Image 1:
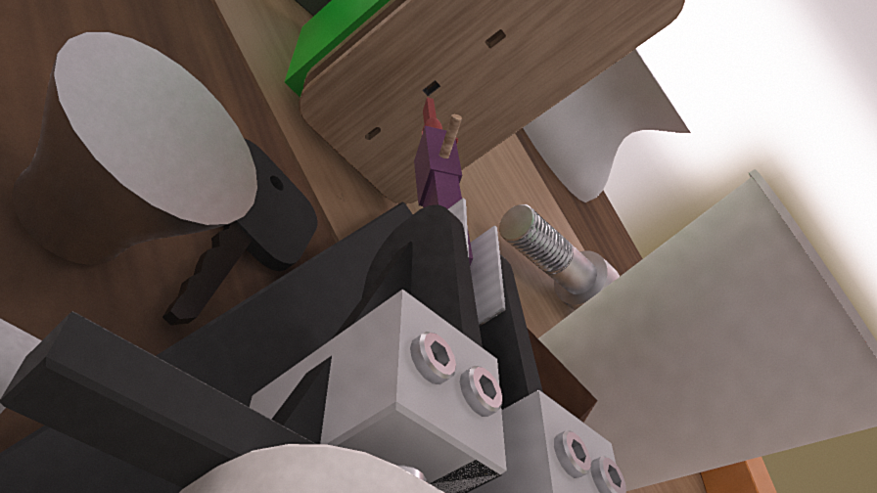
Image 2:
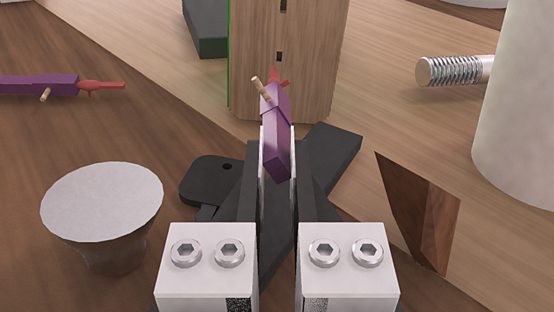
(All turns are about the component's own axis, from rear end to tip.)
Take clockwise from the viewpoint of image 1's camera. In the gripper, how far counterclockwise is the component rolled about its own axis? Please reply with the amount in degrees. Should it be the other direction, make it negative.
+30
